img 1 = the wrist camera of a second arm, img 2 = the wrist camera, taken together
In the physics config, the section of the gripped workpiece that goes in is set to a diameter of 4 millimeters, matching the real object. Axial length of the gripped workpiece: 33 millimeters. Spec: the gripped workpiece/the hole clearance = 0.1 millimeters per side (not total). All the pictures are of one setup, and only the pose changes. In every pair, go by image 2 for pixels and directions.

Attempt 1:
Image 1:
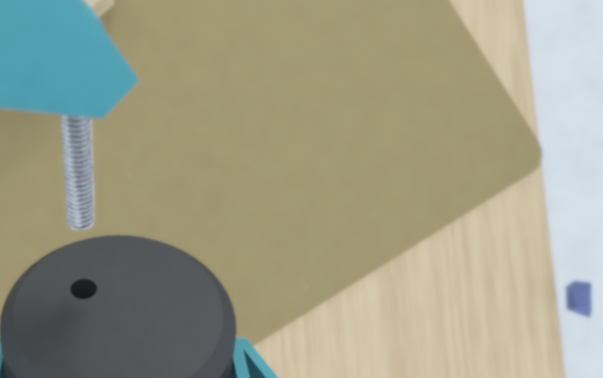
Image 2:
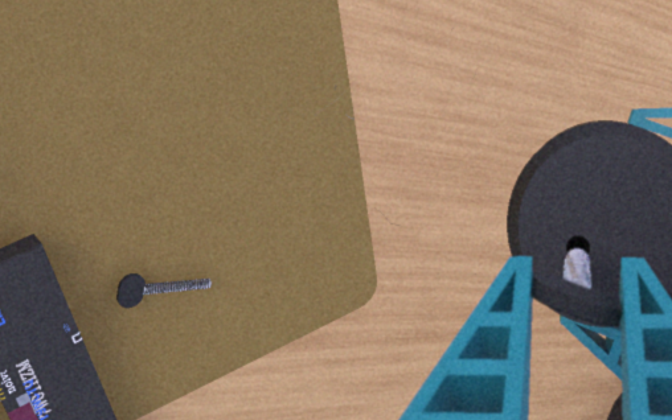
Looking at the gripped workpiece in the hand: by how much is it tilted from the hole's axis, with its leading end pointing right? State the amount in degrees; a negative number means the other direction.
0
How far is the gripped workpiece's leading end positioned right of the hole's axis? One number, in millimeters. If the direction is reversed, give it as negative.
0.0
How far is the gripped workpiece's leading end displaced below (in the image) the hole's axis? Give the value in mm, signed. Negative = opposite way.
0.0
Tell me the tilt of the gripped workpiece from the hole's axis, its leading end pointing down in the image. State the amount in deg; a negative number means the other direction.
0
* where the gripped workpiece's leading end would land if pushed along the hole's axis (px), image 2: (577, 247)

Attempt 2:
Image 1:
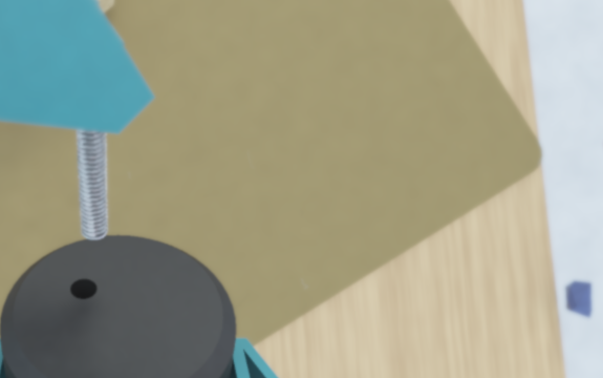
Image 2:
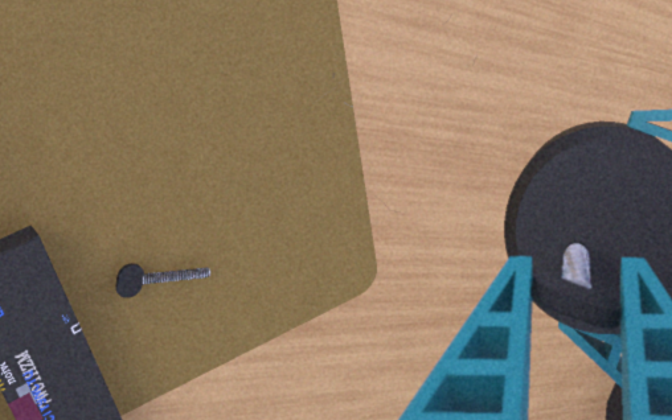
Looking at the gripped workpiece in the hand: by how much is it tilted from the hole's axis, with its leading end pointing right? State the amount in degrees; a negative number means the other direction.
0
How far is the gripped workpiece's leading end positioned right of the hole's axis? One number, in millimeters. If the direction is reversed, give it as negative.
0.1
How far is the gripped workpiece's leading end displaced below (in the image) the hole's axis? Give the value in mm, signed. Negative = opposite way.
-2.0
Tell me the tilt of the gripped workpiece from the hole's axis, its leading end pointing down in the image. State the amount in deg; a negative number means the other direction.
0
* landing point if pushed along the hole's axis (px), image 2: (577, 242)
